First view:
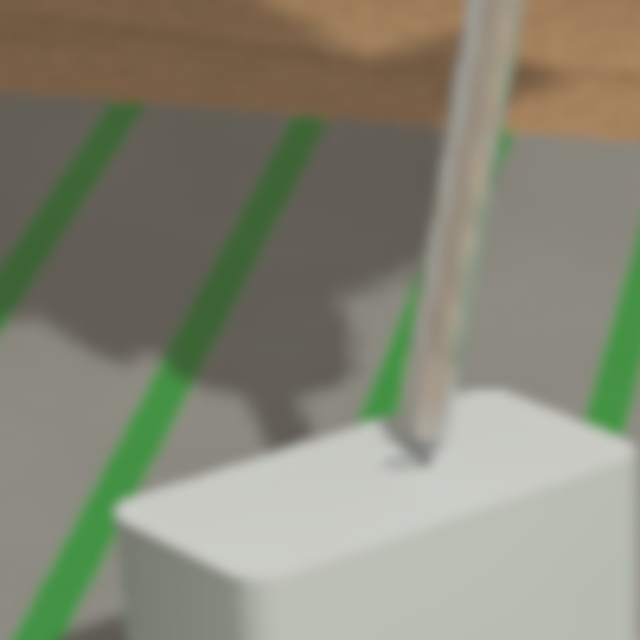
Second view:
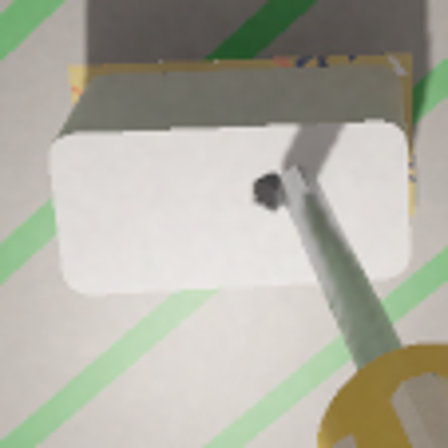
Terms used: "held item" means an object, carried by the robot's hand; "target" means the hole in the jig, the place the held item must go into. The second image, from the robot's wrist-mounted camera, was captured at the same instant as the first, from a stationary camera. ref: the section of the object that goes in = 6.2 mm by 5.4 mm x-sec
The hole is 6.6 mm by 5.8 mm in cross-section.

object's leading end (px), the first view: [422, 438]
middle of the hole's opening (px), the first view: [406, 458]
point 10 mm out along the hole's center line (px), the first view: [403, 370]
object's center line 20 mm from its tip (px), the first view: [452, 256]
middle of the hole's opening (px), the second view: [272, 191]
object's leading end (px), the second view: [296, 181]
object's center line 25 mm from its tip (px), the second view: [333, 259]
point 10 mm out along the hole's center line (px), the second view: [268, 221]
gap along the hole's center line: 0.0007 m
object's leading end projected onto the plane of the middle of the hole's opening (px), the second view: [296, 179]
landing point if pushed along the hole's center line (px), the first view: [422, 444]
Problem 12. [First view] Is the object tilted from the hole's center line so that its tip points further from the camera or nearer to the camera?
nearer
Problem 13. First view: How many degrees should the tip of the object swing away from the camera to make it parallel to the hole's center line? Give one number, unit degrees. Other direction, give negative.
8
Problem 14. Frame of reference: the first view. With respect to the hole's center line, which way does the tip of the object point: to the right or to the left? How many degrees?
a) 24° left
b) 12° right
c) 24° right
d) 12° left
d
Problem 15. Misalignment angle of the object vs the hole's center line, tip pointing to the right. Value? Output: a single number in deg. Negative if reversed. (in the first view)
-12
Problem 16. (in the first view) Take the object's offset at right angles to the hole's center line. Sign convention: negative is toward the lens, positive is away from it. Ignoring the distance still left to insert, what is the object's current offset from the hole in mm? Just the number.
3.9
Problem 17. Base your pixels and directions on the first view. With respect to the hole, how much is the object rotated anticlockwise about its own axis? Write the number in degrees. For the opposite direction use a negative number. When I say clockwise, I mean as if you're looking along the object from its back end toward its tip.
0
